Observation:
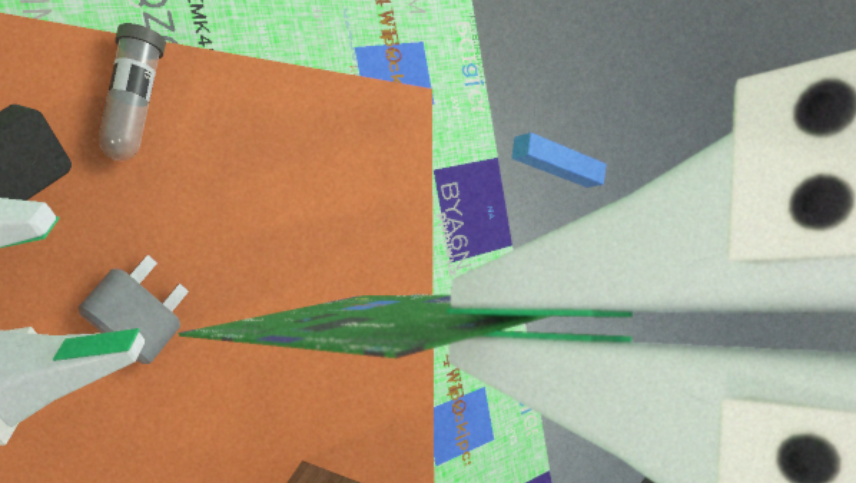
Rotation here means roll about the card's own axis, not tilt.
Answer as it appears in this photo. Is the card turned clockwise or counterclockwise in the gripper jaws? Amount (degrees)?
12.0 degrees counterclockwise

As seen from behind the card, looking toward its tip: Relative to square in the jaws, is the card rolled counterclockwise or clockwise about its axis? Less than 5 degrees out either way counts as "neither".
Counterclockwise

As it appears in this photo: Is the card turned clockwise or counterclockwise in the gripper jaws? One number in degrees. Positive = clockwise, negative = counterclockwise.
-12.0

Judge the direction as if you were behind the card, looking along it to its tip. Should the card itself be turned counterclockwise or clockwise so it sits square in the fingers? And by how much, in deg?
12.0 degrees clockwise
